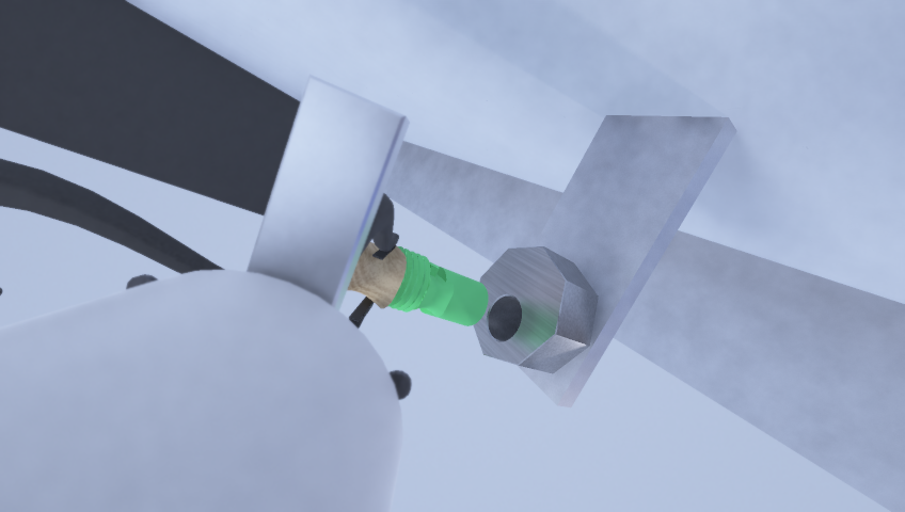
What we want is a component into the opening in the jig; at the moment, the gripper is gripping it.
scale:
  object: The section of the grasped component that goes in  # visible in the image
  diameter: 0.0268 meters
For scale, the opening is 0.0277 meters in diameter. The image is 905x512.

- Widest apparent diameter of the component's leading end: 43 px
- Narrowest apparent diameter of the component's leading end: 26 px
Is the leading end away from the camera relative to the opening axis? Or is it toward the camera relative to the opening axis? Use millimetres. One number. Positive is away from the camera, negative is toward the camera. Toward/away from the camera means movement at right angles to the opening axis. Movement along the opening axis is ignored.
5.7
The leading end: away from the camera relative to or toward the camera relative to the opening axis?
Away
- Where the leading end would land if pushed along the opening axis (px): [497, 312]
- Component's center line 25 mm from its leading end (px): [439, 292]
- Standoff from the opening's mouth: 20.6 mm
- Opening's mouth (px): [503, 317]
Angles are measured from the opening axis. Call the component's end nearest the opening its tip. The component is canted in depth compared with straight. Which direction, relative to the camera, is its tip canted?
Toward the camera
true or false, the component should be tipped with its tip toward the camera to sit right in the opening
false
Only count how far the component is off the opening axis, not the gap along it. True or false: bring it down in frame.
True
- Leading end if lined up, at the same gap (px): [478, 309]
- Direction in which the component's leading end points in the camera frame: [0.79, 0.33, 0.51]
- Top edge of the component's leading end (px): [480, 283]
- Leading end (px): [473, 304]
